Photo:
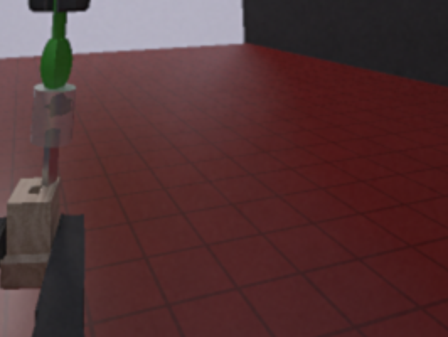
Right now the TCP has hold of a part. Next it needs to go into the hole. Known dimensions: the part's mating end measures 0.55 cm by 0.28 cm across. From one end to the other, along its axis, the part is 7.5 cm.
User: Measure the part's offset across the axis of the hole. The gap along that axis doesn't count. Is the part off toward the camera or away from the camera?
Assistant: away from the camera
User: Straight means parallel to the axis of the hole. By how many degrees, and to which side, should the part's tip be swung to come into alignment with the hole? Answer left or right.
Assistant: 4 degrees, right
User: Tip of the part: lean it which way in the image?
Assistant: Right
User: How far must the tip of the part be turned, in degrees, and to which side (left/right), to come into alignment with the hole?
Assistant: 4 degrees, right
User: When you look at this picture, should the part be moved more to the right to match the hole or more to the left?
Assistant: left
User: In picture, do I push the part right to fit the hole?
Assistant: No
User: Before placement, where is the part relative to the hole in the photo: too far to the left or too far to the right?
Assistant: It's too far to the right.
